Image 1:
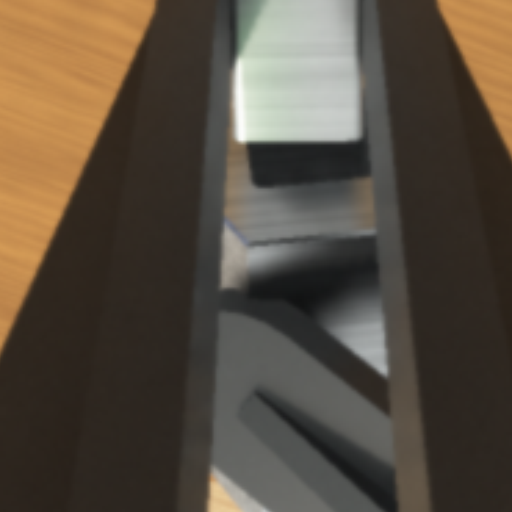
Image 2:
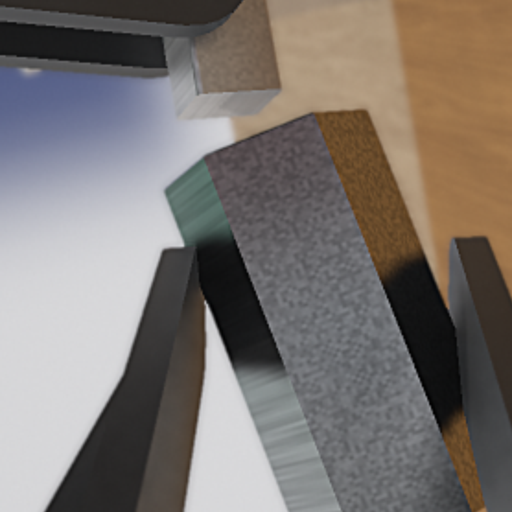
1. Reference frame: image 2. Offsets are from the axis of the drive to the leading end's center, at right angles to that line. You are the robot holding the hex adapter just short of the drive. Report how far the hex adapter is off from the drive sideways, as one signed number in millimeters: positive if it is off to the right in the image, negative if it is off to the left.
+3 mm
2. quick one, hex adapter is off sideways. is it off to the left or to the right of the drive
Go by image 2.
to the right
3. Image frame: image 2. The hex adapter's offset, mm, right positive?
3 mm
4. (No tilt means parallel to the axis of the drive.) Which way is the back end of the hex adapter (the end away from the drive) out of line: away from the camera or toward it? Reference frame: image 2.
Away from the camera
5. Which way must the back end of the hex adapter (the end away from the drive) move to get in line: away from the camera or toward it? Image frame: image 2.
Toward it
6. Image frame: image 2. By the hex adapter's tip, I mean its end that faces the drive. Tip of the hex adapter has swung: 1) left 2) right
1
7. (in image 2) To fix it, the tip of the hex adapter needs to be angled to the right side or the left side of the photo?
It needs to be angled to the right side.
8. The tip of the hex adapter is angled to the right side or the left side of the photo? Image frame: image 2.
It is angled to the left side.
